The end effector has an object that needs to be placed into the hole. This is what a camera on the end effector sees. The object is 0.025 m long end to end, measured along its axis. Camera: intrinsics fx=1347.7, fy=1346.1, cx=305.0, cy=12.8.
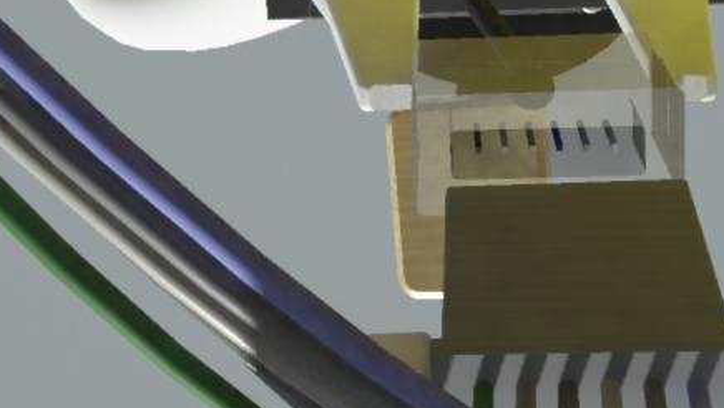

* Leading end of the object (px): [565, 208]
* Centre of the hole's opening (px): [547, 153]
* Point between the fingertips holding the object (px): [577, 345]
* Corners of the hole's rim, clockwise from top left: [449, 130], [645, 125], [645, 175], [451, 180]
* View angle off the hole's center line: 20°
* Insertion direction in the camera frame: [0.09, -0.24, 0.97]
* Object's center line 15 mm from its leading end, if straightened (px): [584, 281]
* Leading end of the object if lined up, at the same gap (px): [574, 265]
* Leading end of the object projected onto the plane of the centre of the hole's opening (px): [540, 105]
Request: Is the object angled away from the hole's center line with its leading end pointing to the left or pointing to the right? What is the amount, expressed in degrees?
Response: 3° right
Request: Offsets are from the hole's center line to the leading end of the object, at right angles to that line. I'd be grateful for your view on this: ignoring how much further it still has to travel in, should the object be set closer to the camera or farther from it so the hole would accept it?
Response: farther
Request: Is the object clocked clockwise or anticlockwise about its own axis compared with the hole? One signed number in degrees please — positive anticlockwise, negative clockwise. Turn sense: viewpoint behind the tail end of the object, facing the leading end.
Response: 1
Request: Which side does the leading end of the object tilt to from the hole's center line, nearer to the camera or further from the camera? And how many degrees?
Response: 8° nearer
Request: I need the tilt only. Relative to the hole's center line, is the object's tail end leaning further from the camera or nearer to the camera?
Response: Further
